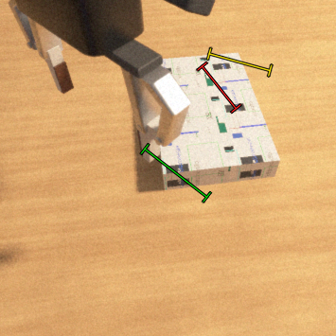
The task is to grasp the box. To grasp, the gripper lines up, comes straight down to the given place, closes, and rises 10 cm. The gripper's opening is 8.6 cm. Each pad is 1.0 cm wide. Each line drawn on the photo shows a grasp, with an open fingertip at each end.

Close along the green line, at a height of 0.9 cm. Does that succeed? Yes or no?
No
